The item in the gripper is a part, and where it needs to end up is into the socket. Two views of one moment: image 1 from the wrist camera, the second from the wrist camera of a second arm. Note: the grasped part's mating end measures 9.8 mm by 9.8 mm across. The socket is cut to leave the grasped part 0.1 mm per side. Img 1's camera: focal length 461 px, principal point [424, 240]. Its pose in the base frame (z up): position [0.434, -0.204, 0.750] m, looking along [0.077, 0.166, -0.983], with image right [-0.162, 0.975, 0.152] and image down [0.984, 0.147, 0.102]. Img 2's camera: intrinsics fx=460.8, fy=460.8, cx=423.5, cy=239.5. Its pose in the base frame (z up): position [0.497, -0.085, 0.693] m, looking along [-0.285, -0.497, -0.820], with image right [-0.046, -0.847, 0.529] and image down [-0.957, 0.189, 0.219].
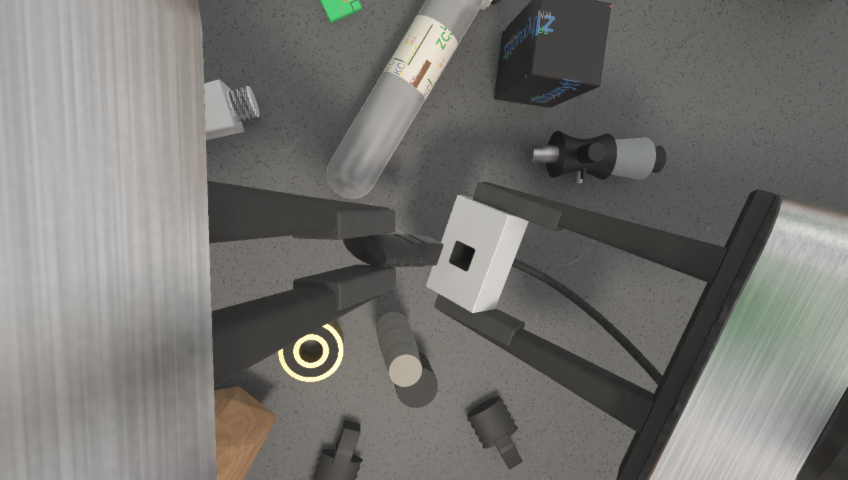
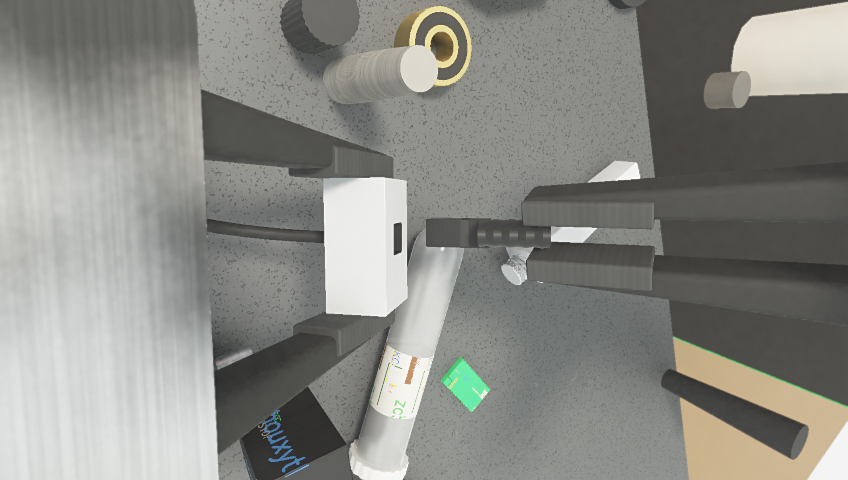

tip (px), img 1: [432, 250]
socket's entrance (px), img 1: [461, 255]
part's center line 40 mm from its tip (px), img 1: [366, 248]
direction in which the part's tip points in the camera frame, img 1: [0.59, 0.04, 0.80]
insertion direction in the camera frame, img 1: [0.59, 0.03, 0.81]
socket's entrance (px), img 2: [397, 238]
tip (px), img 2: [428, 231]
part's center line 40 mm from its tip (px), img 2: [545, 233]
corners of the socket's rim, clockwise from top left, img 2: [393, 224], [401, 222], [401, 251], [393, 255]
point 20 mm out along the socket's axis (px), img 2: [456, 239]
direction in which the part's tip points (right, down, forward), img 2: [-0.98, -0.02, 0.21]
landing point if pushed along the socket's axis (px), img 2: [405, 231]
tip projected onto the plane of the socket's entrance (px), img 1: [443, 250]
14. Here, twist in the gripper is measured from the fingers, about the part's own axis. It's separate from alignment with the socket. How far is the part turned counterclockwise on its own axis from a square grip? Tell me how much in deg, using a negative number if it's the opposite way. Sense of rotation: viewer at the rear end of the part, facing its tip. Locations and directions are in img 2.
-19
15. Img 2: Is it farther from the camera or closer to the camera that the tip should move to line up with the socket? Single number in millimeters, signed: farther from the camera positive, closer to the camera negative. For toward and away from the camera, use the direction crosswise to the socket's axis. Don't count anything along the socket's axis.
-9
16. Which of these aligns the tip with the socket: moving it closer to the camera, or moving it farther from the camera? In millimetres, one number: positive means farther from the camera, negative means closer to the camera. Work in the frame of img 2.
-9
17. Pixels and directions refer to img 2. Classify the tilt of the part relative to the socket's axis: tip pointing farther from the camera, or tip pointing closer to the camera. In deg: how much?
0°
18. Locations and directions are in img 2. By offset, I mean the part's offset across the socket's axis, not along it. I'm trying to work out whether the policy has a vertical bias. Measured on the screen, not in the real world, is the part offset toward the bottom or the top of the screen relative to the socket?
Top
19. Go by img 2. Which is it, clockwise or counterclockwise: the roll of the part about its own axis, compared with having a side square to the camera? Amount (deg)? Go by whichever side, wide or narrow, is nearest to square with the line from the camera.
counterclockwise, 4°
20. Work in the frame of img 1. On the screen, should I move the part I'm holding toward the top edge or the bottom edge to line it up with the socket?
bottom
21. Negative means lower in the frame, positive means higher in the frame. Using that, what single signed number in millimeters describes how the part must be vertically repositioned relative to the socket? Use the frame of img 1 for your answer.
-2 mm
